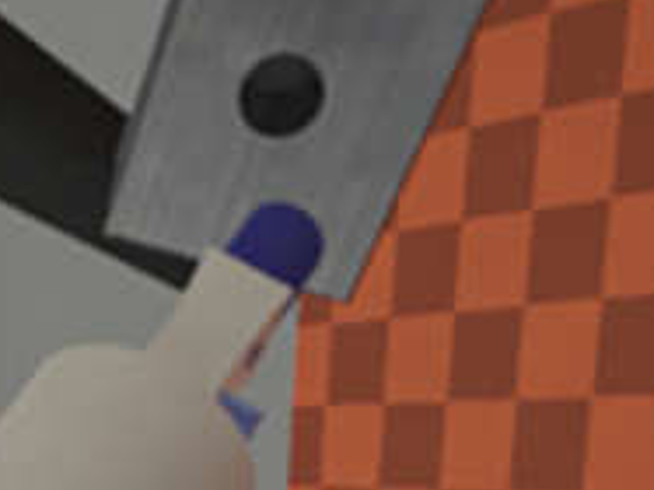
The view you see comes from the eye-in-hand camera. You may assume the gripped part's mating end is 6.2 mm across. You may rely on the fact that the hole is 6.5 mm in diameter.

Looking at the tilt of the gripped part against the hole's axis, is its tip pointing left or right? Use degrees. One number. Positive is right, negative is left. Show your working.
Tip at (286,236)
20 mm back along its center line: (157,421)
If it were straight, that would be at (286,382)
The difference has a component of 131.7 px left
At about 15.46 px/mm, that's 131.7 / 15.46 = 8.5 mm
Its rear end leans asin(8.5 / 20) = 25° that way, so its tip points right
So: +25

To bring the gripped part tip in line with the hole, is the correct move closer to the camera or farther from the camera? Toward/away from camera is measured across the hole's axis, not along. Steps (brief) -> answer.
Tip at (286,236), hole at (281,96)
Gap along the axis ≈ 12.6 mm
Pushed straight in, it lands at (285,160)
Its miss has a component of 64.6 px farther from the camera
Scale that way ≈ 12.82 px/mm
Offset = 64.6 / 12.82 = 5.0 mm
So: Closer

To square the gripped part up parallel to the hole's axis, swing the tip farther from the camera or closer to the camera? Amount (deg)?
Farther, 12°
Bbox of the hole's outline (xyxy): [237, 52, 325, 138]
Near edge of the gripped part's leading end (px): (282,199)
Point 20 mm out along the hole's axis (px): (280,218)
